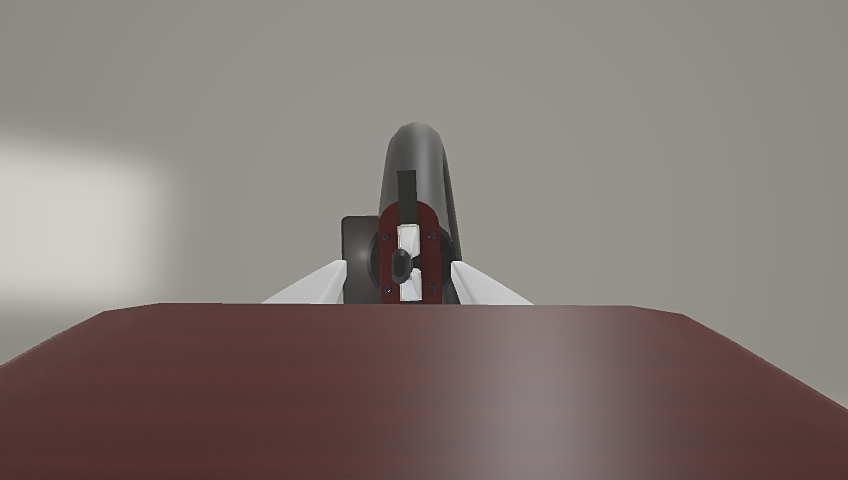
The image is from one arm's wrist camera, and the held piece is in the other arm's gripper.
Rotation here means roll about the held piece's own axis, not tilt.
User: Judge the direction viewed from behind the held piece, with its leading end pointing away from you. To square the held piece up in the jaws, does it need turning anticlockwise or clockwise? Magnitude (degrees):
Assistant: Clockwise, 5 degrees

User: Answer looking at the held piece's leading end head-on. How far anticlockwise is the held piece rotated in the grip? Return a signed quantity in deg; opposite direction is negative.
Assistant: -5

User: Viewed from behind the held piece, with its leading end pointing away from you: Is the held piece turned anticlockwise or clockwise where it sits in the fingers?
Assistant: Anticlockwise
